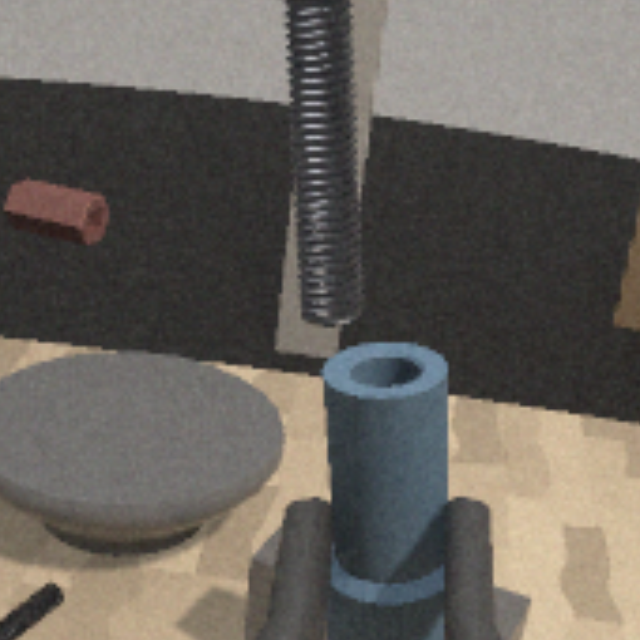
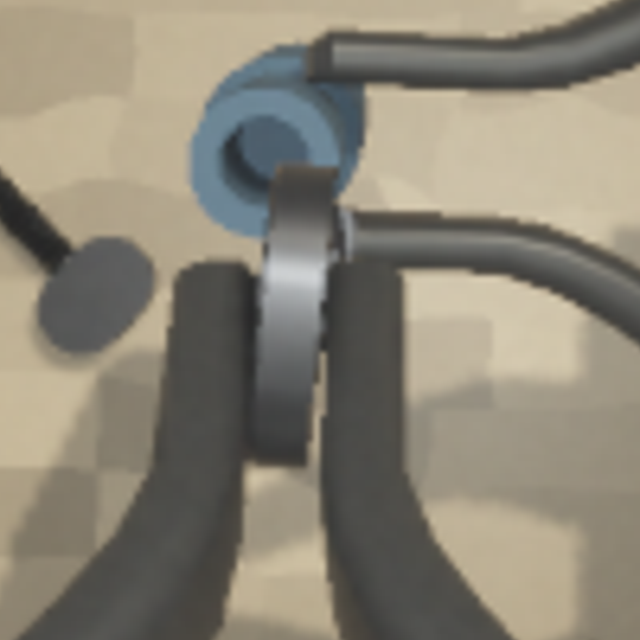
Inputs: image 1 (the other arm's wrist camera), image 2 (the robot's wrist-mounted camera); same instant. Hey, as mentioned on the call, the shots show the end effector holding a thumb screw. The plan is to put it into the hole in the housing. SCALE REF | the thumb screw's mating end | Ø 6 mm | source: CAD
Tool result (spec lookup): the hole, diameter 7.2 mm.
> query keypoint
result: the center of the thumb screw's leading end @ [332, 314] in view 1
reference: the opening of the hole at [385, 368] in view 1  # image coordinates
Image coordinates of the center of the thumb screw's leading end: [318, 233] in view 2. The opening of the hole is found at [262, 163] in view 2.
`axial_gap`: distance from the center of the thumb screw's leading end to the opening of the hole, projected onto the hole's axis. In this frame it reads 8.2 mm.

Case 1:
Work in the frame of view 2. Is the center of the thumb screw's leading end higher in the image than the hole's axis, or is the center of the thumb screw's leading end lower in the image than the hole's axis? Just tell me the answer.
lower

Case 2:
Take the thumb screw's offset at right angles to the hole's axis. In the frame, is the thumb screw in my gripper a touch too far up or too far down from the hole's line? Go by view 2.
down
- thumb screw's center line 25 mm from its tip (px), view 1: [320, 49]
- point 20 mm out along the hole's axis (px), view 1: [379, 176]
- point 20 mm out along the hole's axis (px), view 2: [243, 192]
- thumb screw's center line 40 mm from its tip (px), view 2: [289, 327]
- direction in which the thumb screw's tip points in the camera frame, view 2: [0.01, -0.17, 0.99]
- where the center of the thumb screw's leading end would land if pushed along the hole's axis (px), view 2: [322, 220]
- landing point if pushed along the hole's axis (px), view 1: [336, 393]
